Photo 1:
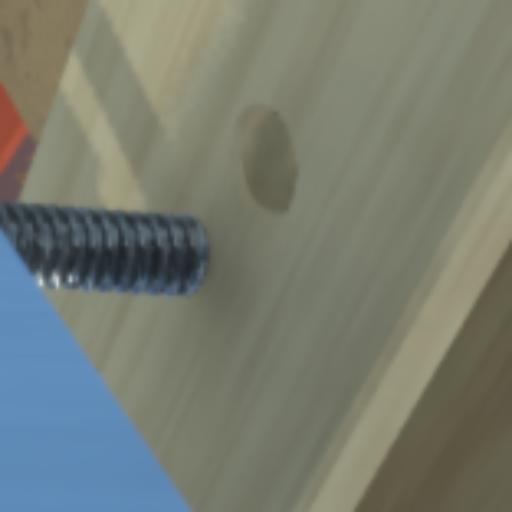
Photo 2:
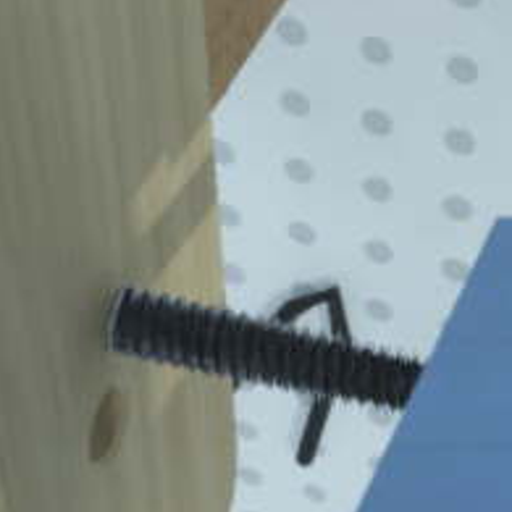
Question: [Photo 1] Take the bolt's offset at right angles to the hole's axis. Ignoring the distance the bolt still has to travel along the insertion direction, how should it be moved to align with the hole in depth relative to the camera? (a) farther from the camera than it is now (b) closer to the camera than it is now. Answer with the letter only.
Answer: b
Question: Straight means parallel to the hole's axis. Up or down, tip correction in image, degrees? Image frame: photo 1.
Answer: Up 10°
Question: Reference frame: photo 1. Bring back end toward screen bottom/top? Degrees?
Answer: Toward screen bottom, 10°
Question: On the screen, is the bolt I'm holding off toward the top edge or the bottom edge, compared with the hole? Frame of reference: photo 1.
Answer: bottom
